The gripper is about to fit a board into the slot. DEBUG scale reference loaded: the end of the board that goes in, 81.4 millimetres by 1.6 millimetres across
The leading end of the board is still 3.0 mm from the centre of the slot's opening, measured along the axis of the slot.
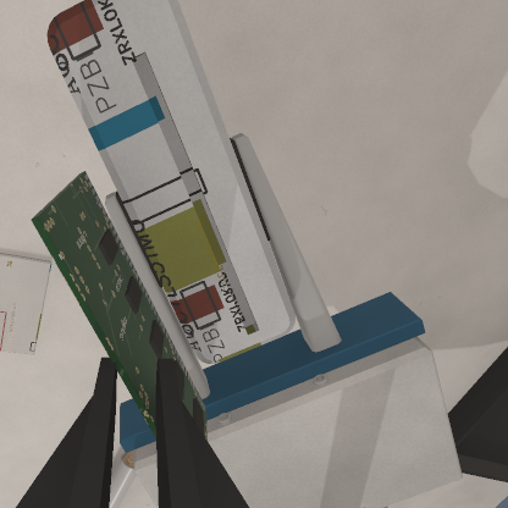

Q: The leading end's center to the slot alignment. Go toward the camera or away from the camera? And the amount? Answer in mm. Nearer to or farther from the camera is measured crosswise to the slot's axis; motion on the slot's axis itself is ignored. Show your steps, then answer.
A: Leading end at (149, 302), slot at (202, 208)
Gap along the axis ≈ 3.0 mm
Pushed straight in, it lands at (149, 298)
Its miss has a component of 77.0 px away from the camera
Scale that way ≈ 3.36 px/mm
Offset = 77.0 / 3.36 = 22.9 mm
=> Toward, 22.9 mm
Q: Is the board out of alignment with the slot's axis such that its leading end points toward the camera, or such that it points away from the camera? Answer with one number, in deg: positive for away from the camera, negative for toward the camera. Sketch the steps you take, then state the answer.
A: Leading end at (149, 302)
50 mm back along its center line: (132, 391)
If it were straight, that would be at (152, 384)
The difference has a component of 3.9 px away from the camera
At about 4.16 px/mm, that's 3.9 / 4.16 = 0.9 mm
Its back end leans asin(0.9 / 50) = 1° that way, so its leading end points toward the camera
=> -1
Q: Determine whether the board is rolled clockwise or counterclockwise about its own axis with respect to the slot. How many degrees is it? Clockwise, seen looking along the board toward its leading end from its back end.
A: Counterclockwise, 1 deg
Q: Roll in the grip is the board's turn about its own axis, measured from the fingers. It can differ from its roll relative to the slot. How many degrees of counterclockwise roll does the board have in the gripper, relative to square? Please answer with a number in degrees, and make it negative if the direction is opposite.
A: 28
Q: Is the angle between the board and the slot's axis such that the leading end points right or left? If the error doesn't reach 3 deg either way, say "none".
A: Right
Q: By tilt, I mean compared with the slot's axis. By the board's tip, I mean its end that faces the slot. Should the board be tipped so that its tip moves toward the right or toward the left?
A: Its tip should move toward the left.
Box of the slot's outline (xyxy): [131, 51, 259, 335]
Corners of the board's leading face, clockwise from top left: (83, 179), (88, 177), (204, 403), (199, 405)
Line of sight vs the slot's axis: 12 deg
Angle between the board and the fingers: 5 deg
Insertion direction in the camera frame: [-0.05, -0.41, 0.91]
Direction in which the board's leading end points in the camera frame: [0.03, -0.44, 0.90]
